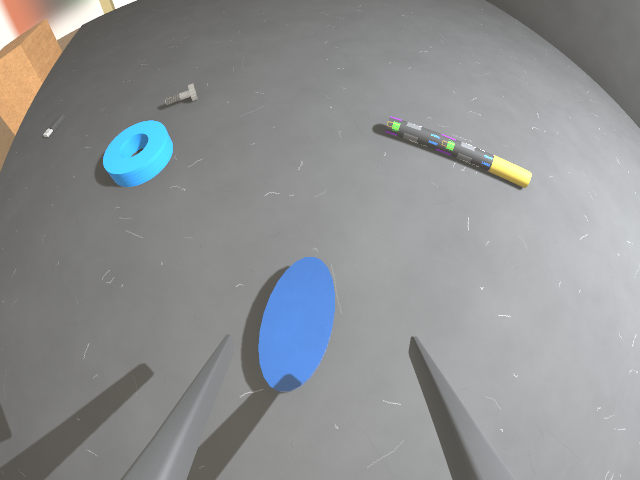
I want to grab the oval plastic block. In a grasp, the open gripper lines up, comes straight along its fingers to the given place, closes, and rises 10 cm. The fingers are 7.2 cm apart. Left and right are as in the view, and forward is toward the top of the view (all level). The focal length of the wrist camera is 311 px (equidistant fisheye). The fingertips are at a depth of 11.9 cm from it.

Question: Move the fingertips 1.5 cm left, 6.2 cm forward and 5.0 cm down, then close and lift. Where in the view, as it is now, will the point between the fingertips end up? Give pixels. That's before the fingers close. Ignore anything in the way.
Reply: (296, 258)

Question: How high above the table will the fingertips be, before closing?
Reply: 1.7 cm

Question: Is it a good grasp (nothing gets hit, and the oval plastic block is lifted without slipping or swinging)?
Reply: No.
